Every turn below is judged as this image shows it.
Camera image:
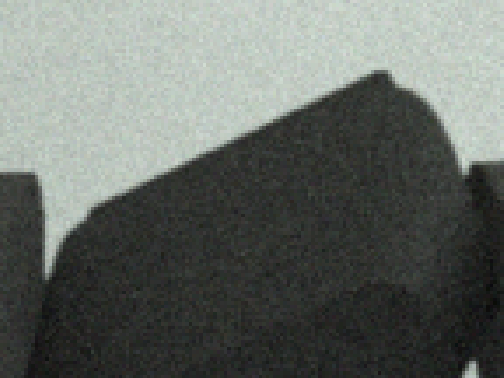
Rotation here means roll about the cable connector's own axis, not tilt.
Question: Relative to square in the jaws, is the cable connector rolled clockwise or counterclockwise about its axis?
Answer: Counterclockwise
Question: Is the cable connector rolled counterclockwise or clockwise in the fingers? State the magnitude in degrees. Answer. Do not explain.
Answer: 25° counterclockwise
